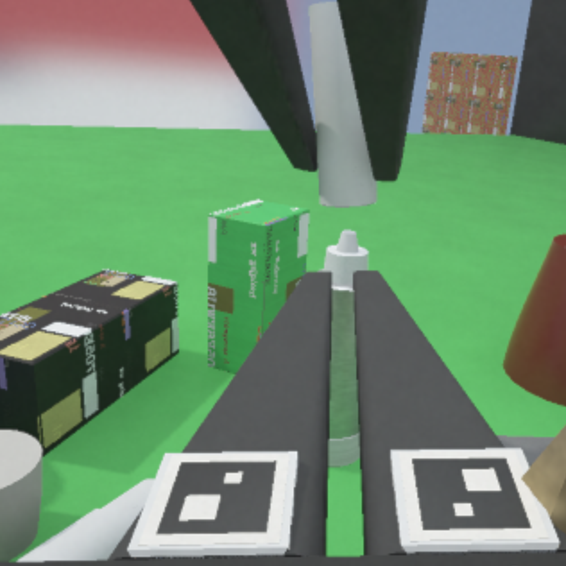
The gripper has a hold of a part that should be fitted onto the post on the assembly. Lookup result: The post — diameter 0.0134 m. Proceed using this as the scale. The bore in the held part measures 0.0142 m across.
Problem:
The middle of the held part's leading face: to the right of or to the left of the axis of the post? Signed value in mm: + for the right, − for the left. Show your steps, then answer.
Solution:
Leading end at [348, 202], post at [348, 232]
Gap along the axis ≈ 8.2 mm
Pushed straight on, it lands at [346, 230]
Its miss has a component of 2.8 px to the left
Scale that way ≈ 3.46 px/mm
Offset = 2.8 / 3.46 = 0.8 mm
So: -0.8
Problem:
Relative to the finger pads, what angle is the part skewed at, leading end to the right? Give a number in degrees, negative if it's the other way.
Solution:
+7
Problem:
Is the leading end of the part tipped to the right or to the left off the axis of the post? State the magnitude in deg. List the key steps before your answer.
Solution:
Leading end at [348, 202]
30 mm back along its center line: [343, 92]
If it were straight, that would be at [357, 92]
The difference has a component of 13.5 px to the left
At about 3.7 px/mm, that's 13.5 / 3.7 = 3.6 mm
Its top leans asin(3.6 / 30) = 7° that way, so its leading end points to the right
So: 7 degrees right
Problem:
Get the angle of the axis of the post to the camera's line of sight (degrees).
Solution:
76
